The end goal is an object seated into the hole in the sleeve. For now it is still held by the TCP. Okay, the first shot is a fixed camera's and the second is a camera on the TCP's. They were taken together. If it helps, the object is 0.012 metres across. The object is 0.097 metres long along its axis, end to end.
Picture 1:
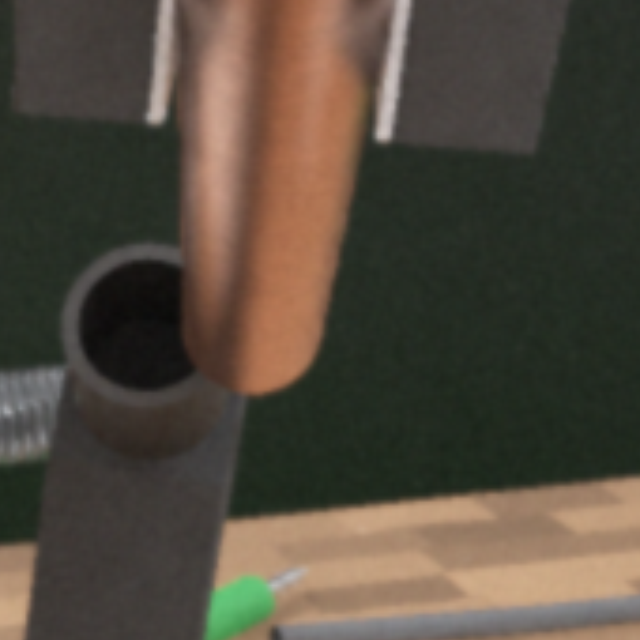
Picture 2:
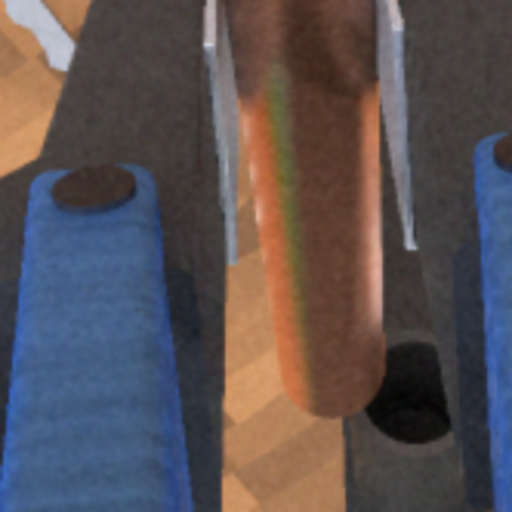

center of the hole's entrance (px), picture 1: (146, 324)
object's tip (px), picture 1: (251, 327)
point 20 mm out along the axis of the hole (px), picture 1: (142, 268)
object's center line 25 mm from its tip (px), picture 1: (259, 251)
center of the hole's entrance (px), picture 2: (414, 391)
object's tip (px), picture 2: (331, 367)
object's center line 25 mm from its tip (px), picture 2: (324, 278)
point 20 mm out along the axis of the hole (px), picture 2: (415, 326)
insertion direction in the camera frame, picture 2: [0.05, 0.57, 0.82]
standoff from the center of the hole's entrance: 7.2 mm
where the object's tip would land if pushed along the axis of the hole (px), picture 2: (333, 390)
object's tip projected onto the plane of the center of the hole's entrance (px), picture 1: (249, 345)

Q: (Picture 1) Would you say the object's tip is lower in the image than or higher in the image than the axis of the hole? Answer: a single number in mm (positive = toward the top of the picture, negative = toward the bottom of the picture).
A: -2.4
